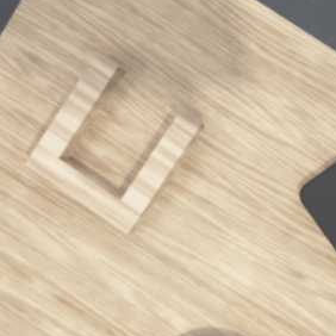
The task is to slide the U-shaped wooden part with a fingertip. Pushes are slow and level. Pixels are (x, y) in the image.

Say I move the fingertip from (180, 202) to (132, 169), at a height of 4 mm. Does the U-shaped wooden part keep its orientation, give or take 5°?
Yes.
